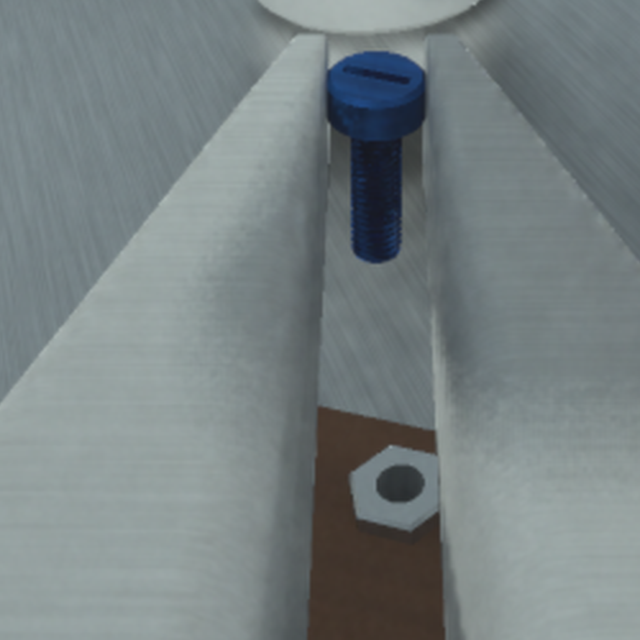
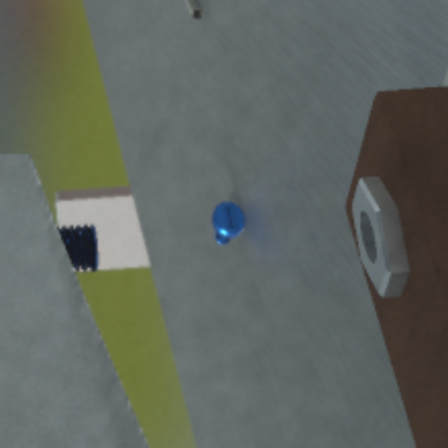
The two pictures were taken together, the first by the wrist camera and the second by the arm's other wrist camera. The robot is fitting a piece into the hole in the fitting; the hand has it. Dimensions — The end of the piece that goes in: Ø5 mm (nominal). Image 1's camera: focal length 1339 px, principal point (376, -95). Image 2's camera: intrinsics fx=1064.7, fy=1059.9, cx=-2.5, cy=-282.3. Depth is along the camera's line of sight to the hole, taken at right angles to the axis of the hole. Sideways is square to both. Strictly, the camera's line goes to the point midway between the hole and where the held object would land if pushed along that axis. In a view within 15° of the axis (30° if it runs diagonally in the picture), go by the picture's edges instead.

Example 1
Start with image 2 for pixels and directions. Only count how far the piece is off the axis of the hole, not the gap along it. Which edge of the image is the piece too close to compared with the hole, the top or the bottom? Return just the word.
top
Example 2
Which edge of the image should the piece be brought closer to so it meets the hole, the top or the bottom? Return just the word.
bottom
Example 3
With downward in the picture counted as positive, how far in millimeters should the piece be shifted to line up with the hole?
+1 mm
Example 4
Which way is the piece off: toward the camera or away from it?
Away from the camera, 1 mm.
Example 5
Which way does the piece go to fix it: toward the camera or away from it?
Toward the camera, 1 mm.
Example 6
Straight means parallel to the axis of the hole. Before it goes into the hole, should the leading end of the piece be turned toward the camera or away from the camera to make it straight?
toward
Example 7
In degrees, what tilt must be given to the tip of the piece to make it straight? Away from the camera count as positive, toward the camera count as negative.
-5°
